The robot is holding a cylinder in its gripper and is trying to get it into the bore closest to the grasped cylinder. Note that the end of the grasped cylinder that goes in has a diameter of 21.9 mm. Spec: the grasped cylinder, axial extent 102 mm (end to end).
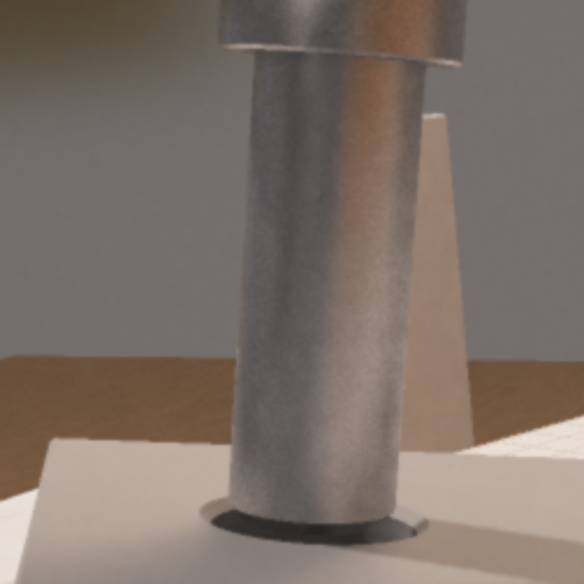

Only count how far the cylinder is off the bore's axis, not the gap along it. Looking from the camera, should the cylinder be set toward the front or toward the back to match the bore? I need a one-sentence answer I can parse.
It should be set toward the back.
